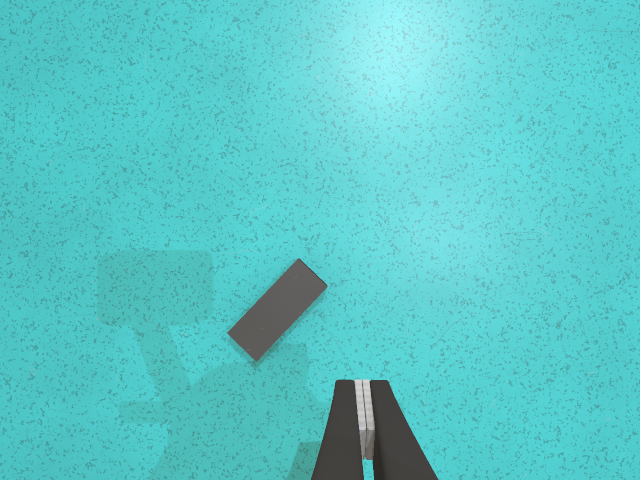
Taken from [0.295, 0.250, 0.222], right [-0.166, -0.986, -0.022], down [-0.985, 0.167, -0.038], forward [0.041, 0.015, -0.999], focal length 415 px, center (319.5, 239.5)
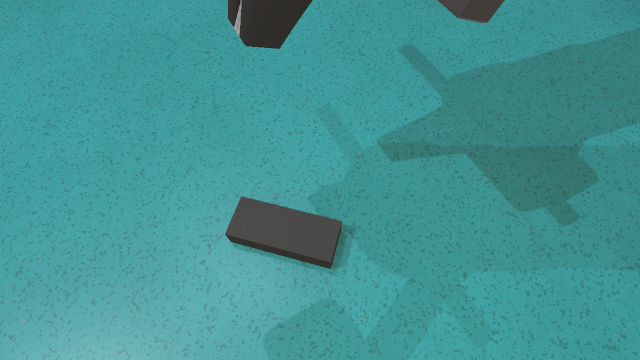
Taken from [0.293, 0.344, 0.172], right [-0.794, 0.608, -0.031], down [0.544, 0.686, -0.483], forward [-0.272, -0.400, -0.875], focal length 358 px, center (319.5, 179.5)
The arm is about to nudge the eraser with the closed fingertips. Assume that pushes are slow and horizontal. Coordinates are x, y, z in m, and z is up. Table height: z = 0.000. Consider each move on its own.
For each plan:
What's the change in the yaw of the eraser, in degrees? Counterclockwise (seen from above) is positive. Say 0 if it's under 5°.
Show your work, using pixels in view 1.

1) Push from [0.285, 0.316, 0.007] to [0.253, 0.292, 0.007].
Center of mass: [278, 308]
Path: [205, 296] to [261, 350]
Looking along the push, its line passes 0.021 m right of the center of mass.
Pushing on the right turns it counterclockwise.
Answer: 46

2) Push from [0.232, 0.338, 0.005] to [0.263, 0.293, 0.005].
Center of mass: [278, 308]
Path: [180, 403] to [256, 329]
The line of the push goes through the center of mass.
That leaves almost no lever to turn it.
Answer: 0
